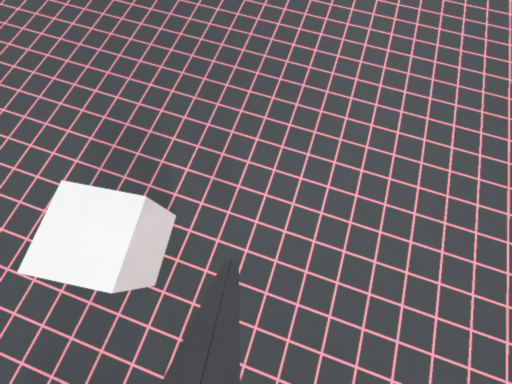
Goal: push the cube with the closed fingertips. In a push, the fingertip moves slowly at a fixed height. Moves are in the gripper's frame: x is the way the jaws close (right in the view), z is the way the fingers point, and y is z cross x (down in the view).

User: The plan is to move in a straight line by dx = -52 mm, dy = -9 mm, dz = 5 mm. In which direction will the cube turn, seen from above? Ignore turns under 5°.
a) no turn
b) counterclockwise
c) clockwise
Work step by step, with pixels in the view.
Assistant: The push goes from (232, 262) to (127, 240).
In the view, it goes mostly left.
The center of mass is at (112, 238). Projected to the push's height, it's at (107, 237).
The push's line passes through the center of mass.
Pushing left, through the center of mass, slides it with almost no turn.
Answer: a

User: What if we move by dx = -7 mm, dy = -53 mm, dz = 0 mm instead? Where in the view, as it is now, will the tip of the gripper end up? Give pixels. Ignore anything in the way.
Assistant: (215, 149)

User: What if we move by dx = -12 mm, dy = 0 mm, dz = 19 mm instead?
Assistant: (214, 245)

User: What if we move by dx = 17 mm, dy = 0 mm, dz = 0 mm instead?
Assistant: (268, 262)

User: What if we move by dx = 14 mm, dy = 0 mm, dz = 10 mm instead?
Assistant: (260, 253)

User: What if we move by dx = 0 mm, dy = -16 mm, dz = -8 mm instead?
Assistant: (229, 236)

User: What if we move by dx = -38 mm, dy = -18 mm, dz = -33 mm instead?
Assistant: (104, 258)
